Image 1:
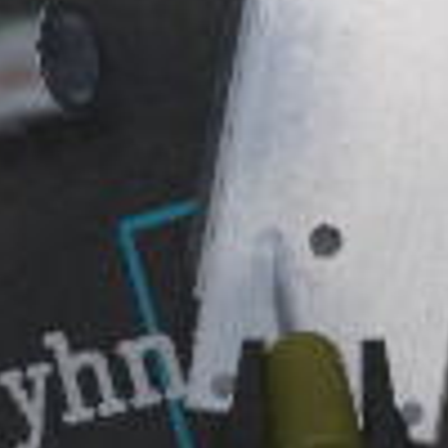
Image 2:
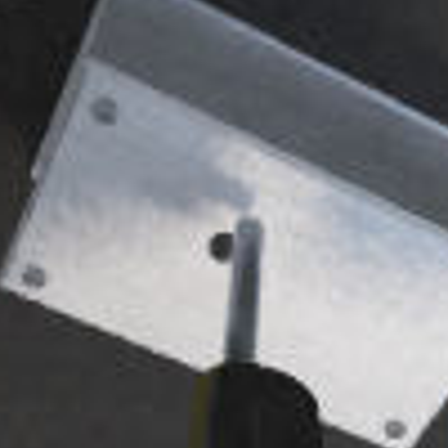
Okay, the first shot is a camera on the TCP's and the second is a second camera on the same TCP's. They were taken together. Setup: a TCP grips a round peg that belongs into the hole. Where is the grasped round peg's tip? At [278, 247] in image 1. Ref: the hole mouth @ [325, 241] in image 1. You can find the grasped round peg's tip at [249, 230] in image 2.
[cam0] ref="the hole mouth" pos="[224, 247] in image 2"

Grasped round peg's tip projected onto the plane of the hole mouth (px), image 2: [250, 208]
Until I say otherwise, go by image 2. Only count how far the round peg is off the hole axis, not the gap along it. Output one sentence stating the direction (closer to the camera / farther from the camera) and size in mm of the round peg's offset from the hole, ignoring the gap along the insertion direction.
The round peg is 7.0 mm closer to the camera.
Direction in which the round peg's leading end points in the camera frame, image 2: [0.06, -0.67, 0.74]
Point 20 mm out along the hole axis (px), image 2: [219, 314]
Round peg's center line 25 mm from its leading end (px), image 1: [293, 321]
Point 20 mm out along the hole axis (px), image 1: [332, 295]
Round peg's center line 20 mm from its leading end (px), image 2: [243, 307]
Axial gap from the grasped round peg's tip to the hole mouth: 7.1 mm
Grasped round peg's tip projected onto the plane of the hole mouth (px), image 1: [278, 230]
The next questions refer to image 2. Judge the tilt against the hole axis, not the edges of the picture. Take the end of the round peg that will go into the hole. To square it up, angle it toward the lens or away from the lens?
Away from the lens
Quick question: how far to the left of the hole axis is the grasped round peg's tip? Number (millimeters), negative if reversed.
-3.6
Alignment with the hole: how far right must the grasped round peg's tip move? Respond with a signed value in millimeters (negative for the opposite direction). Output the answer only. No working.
-3.6
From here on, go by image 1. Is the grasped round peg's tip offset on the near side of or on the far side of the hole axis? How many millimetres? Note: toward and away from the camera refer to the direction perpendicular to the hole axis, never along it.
2.5 mm to the near side
